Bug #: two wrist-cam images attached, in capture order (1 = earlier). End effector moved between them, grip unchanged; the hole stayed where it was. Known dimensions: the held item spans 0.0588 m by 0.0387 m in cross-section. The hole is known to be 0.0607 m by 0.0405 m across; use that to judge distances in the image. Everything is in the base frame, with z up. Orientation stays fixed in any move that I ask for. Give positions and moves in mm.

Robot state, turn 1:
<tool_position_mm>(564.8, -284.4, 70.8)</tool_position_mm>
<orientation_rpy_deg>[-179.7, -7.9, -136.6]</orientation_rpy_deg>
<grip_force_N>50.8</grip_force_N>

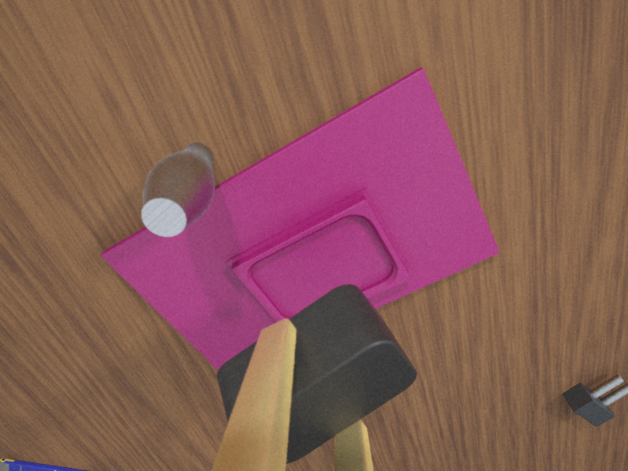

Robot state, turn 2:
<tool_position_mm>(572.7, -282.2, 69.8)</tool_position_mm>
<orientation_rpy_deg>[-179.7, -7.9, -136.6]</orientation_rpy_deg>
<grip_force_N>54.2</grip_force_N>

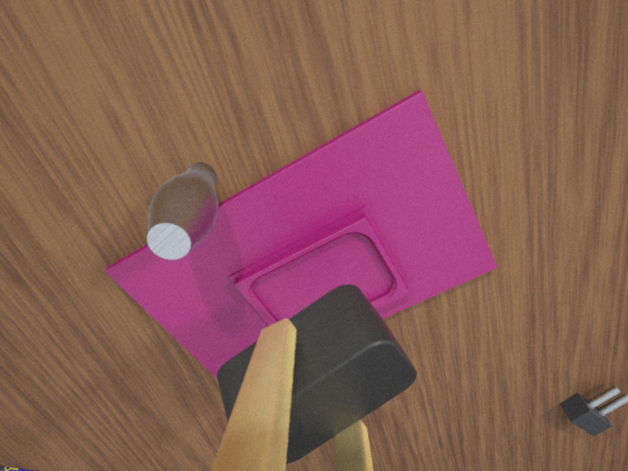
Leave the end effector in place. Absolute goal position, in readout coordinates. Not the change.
(572.7, -282.2, 69.8)
